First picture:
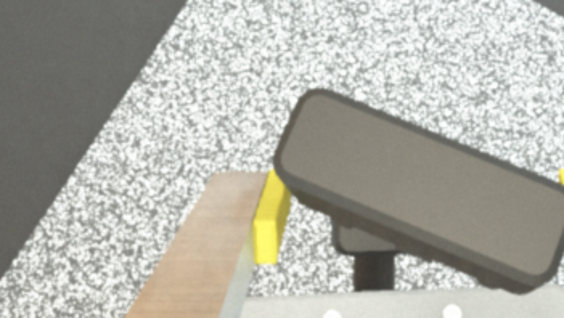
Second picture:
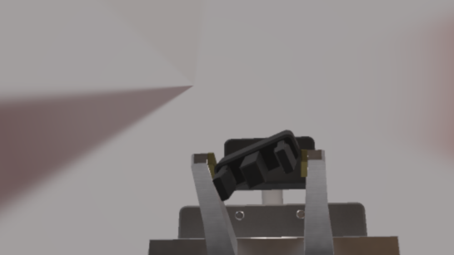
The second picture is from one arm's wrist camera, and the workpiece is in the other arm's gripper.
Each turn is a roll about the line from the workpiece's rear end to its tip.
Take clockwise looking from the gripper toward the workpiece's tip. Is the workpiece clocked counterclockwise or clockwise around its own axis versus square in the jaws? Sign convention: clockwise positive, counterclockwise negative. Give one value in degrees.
22
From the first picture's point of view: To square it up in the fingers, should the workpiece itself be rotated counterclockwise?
Yes
